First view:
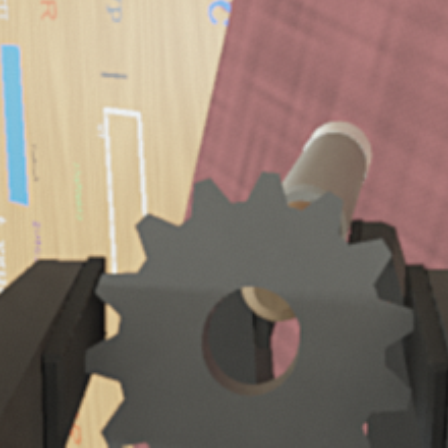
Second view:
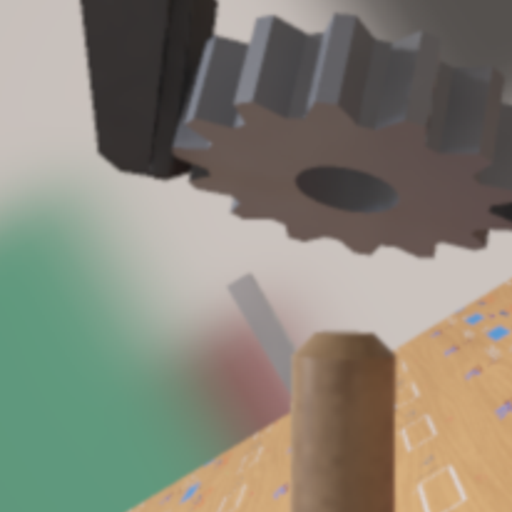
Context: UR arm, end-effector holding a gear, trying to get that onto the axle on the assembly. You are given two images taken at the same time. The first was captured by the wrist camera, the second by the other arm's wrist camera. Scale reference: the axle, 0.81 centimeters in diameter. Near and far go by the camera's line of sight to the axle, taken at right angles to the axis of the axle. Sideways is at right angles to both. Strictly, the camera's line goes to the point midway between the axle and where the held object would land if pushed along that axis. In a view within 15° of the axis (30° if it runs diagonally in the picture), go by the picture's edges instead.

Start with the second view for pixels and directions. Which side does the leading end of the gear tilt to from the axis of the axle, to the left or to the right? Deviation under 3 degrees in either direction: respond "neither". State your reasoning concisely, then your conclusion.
Leading end at (346, 190)
10 mm back along its center line: (369, 80)
If it were straight, that would be at (348, 63)
The difference has a component of 21.4 px to the right
At about 12.41 px/mm, that's 21.4 / 12.41 = 1.7 mm
Its back end leans asin(1.7 / 10) = 10° that way, so its leading end points to the left
Answer: left
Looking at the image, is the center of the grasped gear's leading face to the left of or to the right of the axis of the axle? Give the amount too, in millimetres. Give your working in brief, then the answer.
Leading end at (346, 190), axle at (344, 332)
Gap along the axis ≈ 11.1 mm
Pushed straight on, it lands at (344, 332)
Its miss has a component of 0.3 px to the right
Scale that way ≈ 12.83 px/mm
Offset = 0.3 / 12.83 = 0.0 mm
Answer: 0.0 mm
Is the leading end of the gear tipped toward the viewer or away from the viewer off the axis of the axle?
toward
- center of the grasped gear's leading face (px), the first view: (254, 334)
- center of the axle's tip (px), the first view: (275, 288)
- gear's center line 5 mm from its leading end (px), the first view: (252, 338)
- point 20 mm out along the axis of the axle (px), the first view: (231, 381)
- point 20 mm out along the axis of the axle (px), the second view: (348, 77)
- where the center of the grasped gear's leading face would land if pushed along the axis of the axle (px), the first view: (275, 288)
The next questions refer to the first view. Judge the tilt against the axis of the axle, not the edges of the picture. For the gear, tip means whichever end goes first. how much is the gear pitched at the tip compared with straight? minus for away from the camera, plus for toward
-21°
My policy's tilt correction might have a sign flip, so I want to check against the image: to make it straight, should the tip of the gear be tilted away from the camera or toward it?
The tip should be tilted toward the camera.
